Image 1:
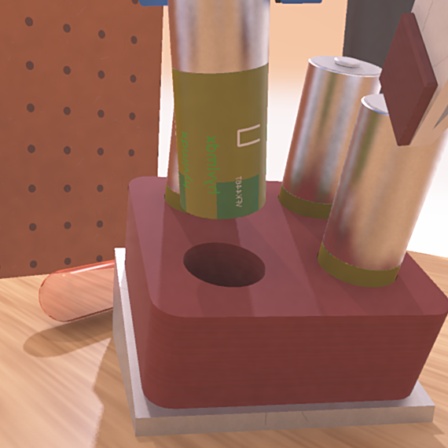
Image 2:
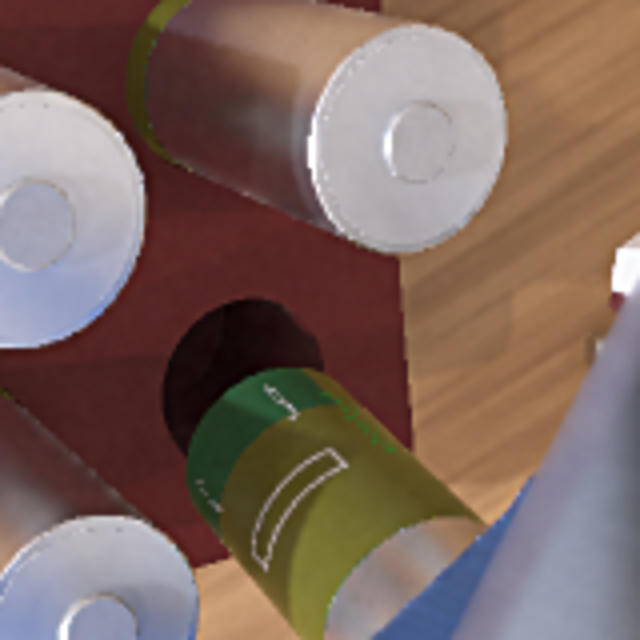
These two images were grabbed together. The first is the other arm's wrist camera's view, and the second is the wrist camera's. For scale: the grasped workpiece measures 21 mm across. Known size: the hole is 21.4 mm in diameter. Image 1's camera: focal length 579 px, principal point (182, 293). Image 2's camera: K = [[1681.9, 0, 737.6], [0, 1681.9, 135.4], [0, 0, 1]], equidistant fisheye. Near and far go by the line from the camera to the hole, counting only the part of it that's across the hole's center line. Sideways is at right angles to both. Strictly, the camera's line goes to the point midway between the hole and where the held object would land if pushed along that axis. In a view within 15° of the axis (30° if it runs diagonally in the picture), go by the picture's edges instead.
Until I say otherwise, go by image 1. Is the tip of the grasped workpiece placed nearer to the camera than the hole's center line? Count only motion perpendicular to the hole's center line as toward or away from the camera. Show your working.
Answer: Image 1: tip at (222, 201), hole at (224, 263)
Image 2: tip at (272, 452), hole at (244, 387)
Let g be the gap along the axis, d the offset away from image 1's camera, and s the offset to the right in image 1
s ≈ -3.0 mm
In image 1 it looks 14.9 mm out along the axis: 0.86 g + 0.51 d + 0.01 s = 14.9
In image 2 it looks 6.3 mm out along the axis: 0.53 g - 0.76 d - 0.38 s = 6.3
Solving: g = 15.1 mm, d = 3.8 mm
So: no
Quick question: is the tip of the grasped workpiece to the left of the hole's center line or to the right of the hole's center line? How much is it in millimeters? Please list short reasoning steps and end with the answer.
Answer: Tip at (222, 201), hole at (224, 263)
Gap along the axis ≈ 15.2 mm
Pushed straight in, it lands at (214, 254)
Its miss has a component of 11.7 px to the left
Scale that way ≈ 3.87 px/mm
Offset = 11.7 / 3.87 = 3.0 mm
So: left, 3.0 mm
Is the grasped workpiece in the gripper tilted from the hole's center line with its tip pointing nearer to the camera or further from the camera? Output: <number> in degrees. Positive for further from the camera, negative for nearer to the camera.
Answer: 0
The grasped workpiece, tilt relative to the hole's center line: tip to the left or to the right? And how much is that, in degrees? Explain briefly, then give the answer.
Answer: Tip at (222, 201)
30 mm back along its center line: (220, 75)
If it were straight, that would be at (242, 76)
The difference has a component of 22.9 px to the left
At about 4.58 px/mm, that's 22.9 / 4.58 = 5.0 mm
Its tail end leans asin(5.0 / 30) = 10° that way, so its tip points to the right
So: right, 10°
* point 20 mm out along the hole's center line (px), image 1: (237, 192)
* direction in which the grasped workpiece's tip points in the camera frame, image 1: [0.06, 0.84, 0.54]
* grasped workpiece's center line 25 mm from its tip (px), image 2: (383, 572)
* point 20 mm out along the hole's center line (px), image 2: (328, 440)
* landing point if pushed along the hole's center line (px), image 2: (212, 411)
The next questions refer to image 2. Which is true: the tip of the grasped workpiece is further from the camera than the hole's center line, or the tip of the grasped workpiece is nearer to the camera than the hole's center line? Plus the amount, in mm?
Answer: nearer, 2.0 mm
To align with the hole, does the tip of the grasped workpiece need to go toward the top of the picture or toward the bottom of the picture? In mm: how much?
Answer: up, 4.4 mm
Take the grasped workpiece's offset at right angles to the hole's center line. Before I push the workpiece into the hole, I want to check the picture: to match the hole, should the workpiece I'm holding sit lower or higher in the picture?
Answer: higher
